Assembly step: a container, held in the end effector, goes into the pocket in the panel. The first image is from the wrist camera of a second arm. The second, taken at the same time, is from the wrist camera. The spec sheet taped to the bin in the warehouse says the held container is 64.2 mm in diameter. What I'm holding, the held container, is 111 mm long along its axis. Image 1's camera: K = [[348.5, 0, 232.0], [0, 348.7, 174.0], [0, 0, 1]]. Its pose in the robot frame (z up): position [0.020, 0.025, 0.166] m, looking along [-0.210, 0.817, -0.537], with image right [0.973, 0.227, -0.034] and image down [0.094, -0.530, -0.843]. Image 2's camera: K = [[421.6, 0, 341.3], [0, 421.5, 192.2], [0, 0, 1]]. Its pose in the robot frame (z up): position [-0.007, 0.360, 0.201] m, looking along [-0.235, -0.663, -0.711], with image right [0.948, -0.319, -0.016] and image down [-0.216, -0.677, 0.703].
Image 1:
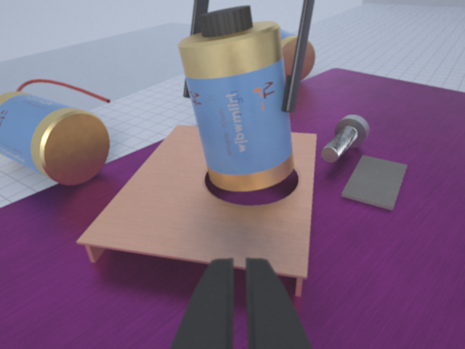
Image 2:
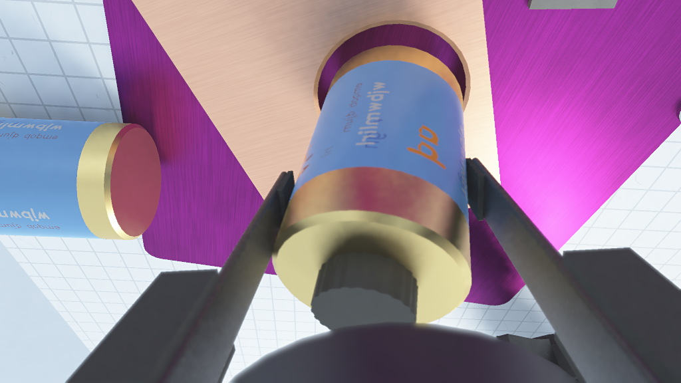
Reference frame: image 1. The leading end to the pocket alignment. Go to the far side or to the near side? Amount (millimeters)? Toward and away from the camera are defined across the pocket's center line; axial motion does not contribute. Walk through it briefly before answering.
Image 1: leading end at [251, 170], pocket at [251, 175]
Image 2: leading end at [393, 106], pocket at [391, 97]
Let g be the gap along the axis, d the offset away from image 1's camera, and s the offset to the right in image 1
s ≈ 0.3 mm
In image 1 it looks 4.2 mm out along the axis: 0.84 g + 0.54 d = 4.2
In image 2 it looks 4.4 mm out along the axis: 0.54 g - 0.8 d - 0.27 s = 4.4
Solving: g = 6.0 mm, d = -1.6 mm
Answer: 1.6 mm to the far side
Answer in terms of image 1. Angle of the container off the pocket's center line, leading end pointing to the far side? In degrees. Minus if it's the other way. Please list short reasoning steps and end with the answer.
Leading end at [251, 170]
50 mm back along its center line: [240, 107]
If it were straight, that would be at [251, 107]
The difference has a component of 1.5 px to the far side
At about 0.55 px/mm, that's 1.5 / 0.55 = 2.7 mm
Its rear end leans asin(2.7 / 50) = 3° that way, so its leading end points to the near side
Answer: -3
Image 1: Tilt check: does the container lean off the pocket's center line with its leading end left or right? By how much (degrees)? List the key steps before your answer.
Leading end at [251, 170]
50 mm back along its center line: [240, 107]
If it were straight, that would be at [251, 107]
The difference has a component of 10.6 px left
At about 1.46 px/mm, that's 10.6 / 1.46 = 7.3 mm
Its rear end leans asin(7.3 / 50) = 8° that way, so its leading end points right
Answer: 8° right
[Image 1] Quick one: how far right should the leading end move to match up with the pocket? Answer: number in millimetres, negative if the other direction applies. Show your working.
Leading end at [251, 170], pocket at [251, 175]
Gap along the axis ≈ 6.0 mm
Pushed straight in, it lands at [251, 177]
Its miss has a component of 0.4 px right
Scale that way ≈ 1.31 px/mm
Offset = 0.4 / 1.31 = 0.3 mm
Answer: -0.3
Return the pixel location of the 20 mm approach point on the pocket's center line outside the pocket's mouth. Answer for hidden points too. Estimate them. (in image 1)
[251, 153]
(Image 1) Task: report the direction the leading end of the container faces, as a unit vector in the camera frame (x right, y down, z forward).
[0.18, 0.86, 0.48]
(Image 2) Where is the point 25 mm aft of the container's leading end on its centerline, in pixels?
[388, 138]
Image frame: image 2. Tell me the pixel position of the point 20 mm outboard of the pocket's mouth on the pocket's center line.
[393, 121]
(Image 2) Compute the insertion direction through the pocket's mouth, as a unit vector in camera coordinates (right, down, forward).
[0.02, -0.70, 0.71]
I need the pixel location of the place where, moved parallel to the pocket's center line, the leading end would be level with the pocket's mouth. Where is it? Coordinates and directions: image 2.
[392, 99]
